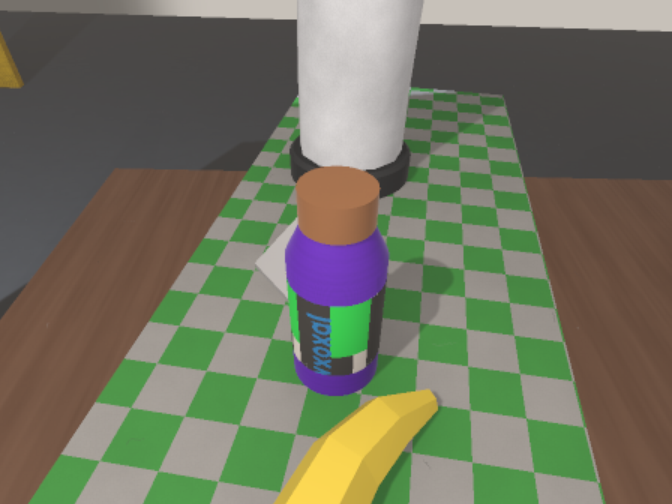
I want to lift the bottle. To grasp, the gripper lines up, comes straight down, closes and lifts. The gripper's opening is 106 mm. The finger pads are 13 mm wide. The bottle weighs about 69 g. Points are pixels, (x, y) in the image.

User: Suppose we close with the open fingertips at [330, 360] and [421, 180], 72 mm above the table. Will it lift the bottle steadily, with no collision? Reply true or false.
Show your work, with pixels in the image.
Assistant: Way in: clear.
The fingers overlap it by 22 mm from their tips.
They meet a corner or a slope.
That's too steep for friction to hold.
Answer: false
